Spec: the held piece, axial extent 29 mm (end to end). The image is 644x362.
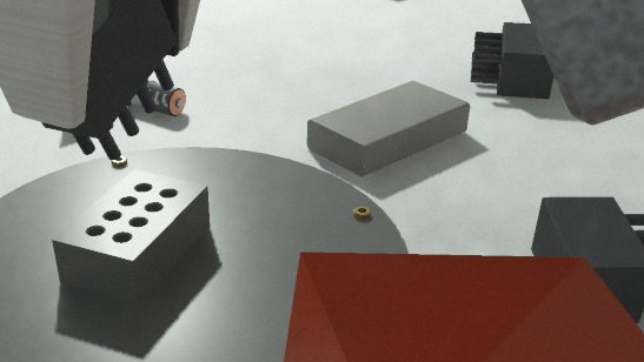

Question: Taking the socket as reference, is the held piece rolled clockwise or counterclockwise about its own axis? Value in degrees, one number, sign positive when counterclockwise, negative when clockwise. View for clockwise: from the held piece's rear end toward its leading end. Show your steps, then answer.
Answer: Across its leading end, its midline runs from (99, 156) to (157, 81)
Matched to the socket, that would run from (104, 157) to (152, 80)
So it's rolled about 7° clockwise
Answer: -7

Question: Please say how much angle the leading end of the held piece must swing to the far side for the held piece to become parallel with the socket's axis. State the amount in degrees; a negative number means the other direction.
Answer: -13

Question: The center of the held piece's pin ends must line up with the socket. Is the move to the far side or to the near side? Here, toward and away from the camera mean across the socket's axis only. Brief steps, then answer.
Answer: Leading end at (129, 117), socket at (133, 211)
Gap along the axis ≈ 28.4 mm
Pushed straight in, it lands at (140, 218)
Its miss has a component of 8.0 px to the near side
Scale that way ≈ 1.97 px/mm
Offset = 8.0 / 1.97 = 4.1 mm
Answer: Far side

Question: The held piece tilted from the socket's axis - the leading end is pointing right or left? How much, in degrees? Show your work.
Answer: Leading end at (129, 117)
20 mm back along its center line: (95, 51)
If it were straight, that would be at (120, 36)
The difference has a component of 26.3 px left
At about 4.48 px/mm, that's 26.3 / 4.48 = 5.9 mm
Its rear end leans asin(5.9 / 20) = 17° that way, so its leading end points right
Answer: Right, 17°

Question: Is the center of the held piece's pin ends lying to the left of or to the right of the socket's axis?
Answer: Right

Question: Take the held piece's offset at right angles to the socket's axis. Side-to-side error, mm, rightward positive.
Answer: 1.7 mm

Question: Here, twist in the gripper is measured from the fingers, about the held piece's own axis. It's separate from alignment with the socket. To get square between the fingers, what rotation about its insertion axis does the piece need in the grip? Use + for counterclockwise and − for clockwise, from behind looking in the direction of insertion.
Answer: 8°

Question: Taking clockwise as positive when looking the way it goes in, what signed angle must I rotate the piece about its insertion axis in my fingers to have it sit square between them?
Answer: -8°

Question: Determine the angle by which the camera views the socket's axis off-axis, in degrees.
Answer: 59°
